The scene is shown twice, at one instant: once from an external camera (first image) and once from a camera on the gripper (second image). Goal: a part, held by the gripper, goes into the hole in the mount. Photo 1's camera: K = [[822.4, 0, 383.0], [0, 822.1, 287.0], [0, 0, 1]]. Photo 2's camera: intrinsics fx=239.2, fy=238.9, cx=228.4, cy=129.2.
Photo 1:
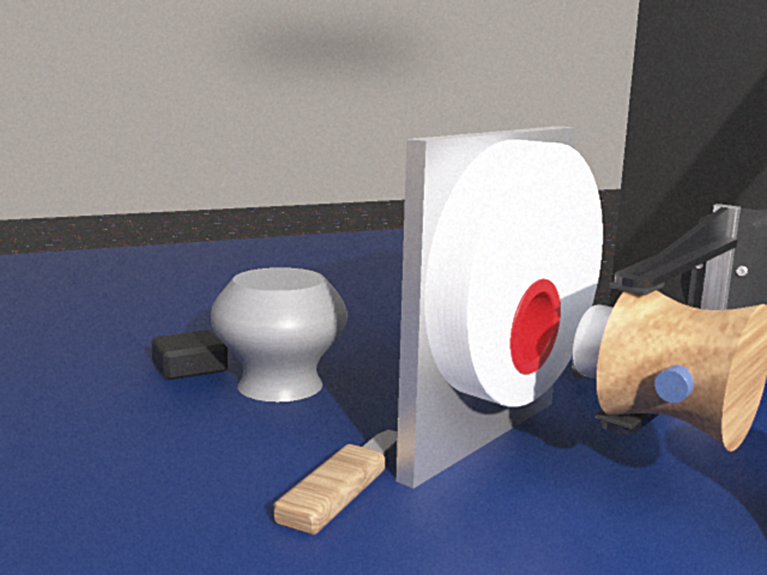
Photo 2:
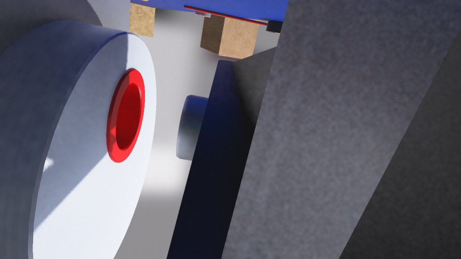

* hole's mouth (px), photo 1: [537, 327]
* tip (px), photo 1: [589, 339]
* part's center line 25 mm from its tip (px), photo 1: [644, 352]
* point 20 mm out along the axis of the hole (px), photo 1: [578, 336]
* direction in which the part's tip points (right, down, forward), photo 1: [-0.77, -0.19, 0.61]
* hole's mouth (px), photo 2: [130, 116]
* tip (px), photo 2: [182, 126]
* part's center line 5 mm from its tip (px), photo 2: [193, 127]
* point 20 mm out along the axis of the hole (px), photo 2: [172, 124]
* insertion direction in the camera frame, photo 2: [-0.98, -0.18, -0.09]
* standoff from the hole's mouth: 25.1 mm
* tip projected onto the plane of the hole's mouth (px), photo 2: [130, 116]
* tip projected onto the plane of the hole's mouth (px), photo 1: [537, 327]
